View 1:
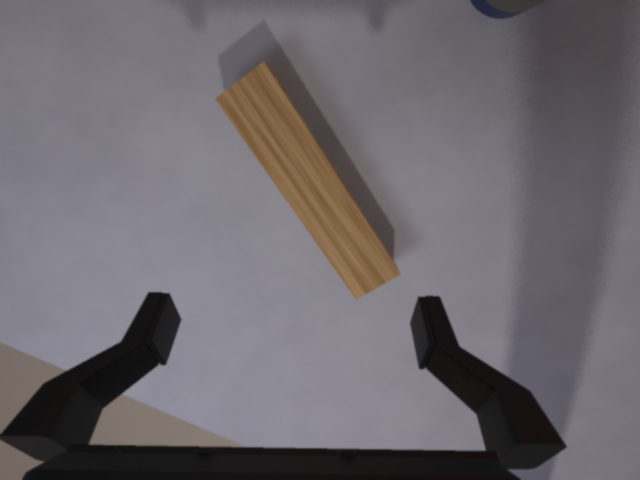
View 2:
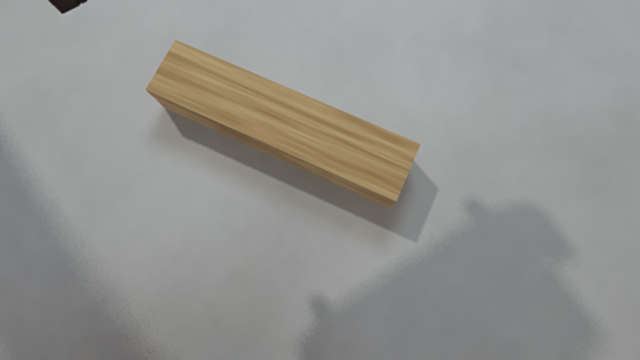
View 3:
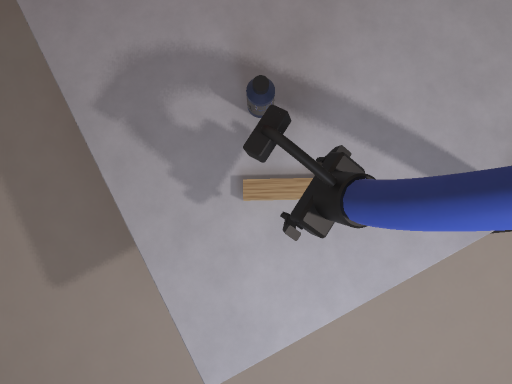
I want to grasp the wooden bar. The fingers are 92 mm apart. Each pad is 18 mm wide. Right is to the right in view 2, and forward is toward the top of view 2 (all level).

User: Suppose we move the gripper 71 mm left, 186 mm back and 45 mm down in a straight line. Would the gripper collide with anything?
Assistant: No
